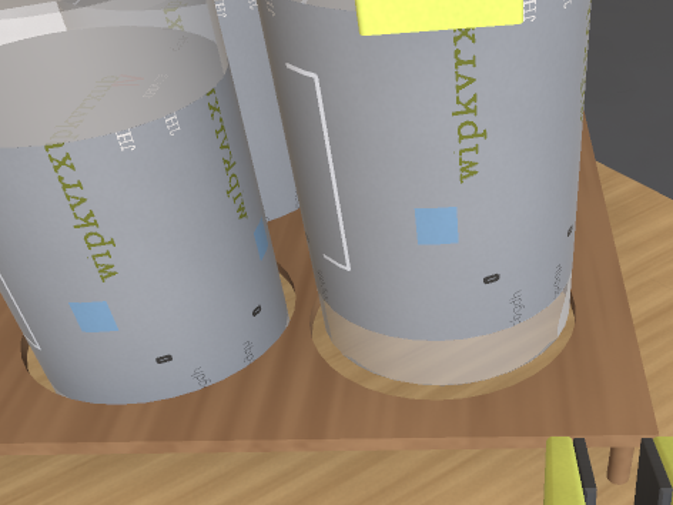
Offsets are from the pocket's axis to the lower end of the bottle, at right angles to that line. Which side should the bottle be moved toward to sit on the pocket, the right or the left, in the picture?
left

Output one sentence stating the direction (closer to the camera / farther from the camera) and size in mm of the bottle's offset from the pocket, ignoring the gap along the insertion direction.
The bottle is 1.8 mm closer to the camera.

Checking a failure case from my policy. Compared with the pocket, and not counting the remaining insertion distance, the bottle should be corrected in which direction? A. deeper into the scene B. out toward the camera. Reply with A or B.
A

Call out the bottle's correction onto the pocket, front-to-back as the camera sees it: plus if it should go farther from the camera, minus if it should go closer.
+1.8 mm
